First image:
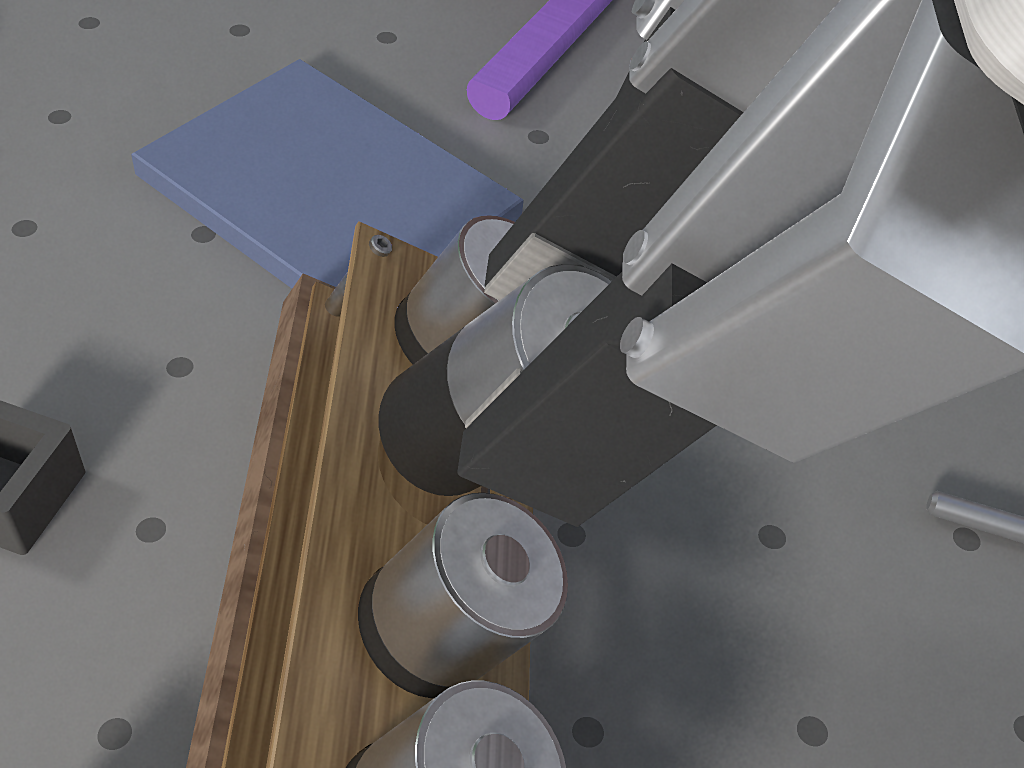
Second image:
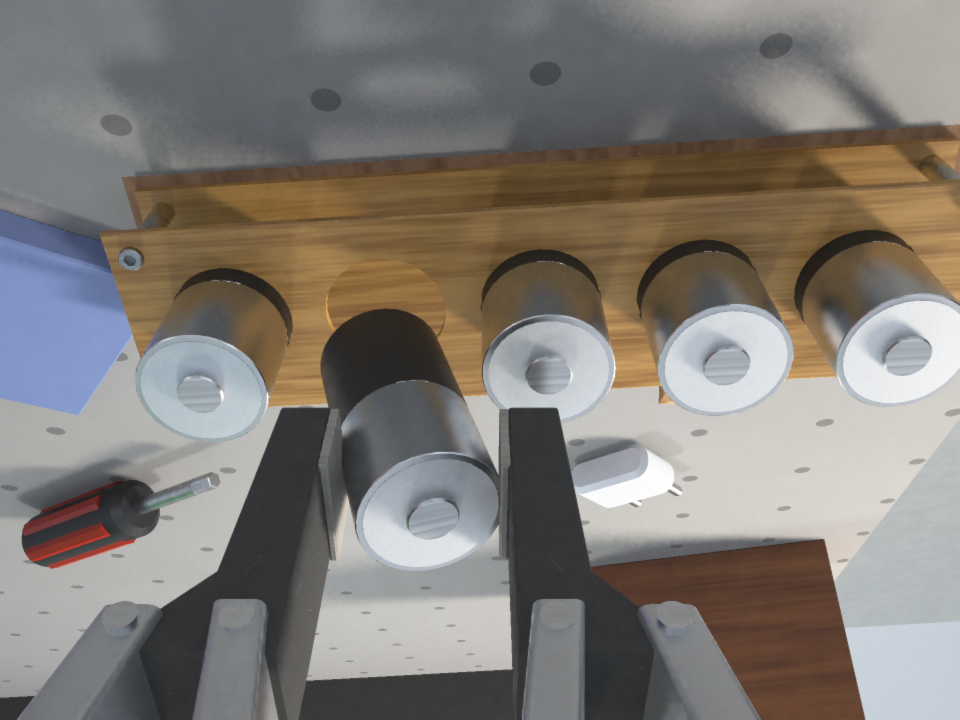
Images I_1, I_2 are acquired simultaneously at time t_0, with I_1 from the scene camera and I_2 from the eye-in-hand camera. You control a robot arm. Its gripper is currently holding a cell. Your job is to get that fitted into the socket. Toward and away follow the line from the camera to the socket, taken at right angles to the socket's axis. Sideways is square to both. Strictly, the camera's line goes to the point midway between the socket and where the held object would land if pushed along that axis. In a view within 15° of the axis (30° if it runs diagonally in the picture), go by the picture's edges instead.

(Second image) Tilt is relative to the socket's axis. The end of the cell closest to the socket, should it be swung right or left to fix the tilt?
It should be swung right.
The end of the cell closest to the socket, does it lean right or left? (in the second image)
It leans left.
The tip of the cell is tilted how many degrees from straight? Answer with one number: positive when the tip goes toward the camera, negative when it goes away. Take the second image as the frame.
-4°
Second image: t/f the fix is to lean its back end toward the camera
false
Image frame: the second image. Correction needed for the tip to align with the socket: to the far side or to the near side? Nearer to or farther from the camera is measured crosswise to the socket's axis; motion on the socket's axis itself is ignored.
near side
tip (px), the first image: [440, 429]
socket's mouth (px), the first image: [438, 470]
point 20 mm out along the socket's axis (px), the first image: [490, 418]
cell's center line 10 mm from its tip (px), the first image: [465, 414]
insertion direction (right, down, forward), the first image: [-0.52, 0.53, 0.67]
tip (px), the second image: [381, 361]
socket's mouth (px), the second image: [385, 312]
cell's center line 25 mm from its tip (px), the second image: [403, 429]
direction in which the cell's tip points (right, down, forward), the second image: [-0.26, -0.52, 0.82]
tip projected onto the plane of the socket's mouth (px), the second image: [385, 334]
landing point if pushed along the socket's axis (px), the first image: [413, 458]
